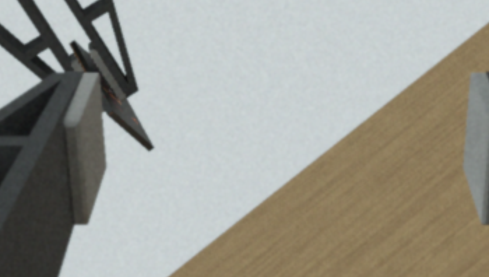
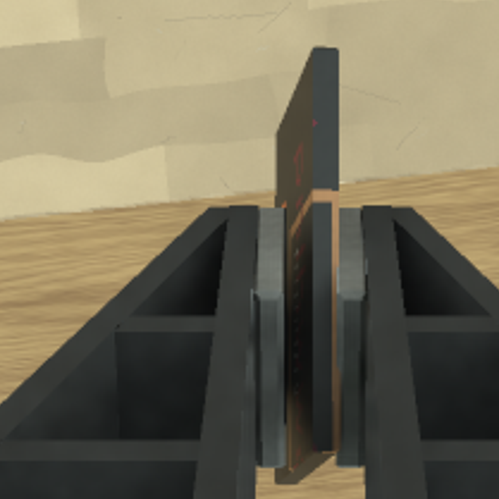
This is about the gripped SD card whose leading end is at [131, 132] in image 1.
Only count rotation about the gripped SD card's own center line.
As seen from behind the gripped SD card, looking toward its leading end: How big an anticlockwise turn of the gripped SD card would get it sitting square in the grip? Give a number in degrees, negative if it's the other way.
8
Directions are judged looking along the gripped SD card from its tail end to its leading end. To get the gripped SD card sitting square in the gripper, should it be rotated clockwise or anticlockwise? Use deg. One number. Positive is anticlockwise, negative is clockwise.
8
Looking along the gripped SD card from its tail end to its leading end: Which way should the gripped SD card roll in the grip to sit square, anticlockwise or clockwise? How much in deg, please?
Anticlockwise, 8°
